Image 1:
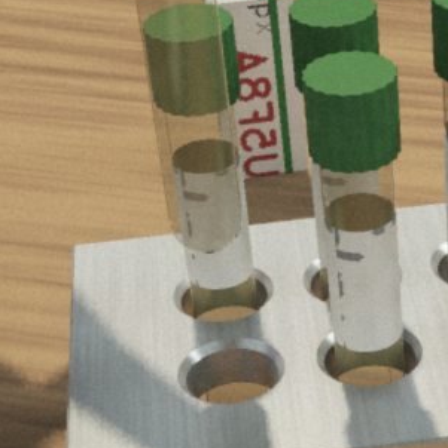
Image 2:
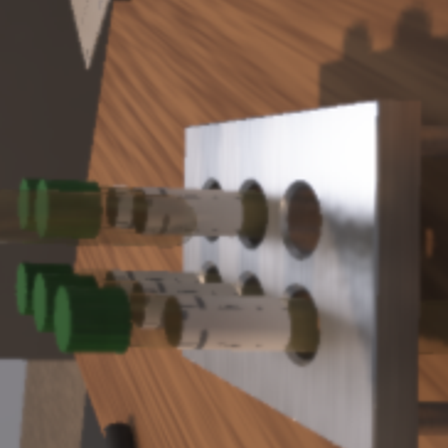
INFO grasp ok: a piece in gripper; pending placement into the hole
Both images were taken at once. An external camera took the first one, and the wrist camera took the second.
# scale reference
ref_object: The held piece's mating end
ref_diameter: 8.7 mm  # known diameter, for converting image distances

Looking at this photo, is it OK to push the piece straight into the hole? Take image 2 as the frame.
Yes. It's lined up and straight, so push it straight in.
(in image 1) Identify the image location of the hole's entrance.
[231, 370]
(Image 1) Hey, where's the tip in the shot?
[209, 247]
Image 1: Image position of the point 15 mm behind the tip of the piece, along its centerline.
[195, 139]
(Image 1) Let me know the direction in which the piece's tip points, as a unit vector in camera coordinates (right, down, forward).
[0.04, 0.81, 0.58]
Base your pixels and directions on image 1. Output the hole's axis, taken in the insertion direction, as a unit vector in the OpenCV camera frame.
[0.04, 0.81, 0.58]
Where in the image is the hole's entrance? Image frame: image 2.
[299, 219]
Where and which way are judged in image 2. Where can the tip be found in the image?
[194, 221]
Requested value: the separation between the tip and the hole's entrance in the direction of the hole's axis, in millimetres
18.2
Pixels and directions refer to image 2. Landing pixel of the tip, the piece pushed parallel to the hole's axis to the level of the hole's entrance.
[301, 224]
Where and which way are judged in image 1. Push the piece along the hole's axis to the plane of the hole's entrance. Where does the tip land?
[225, 367]
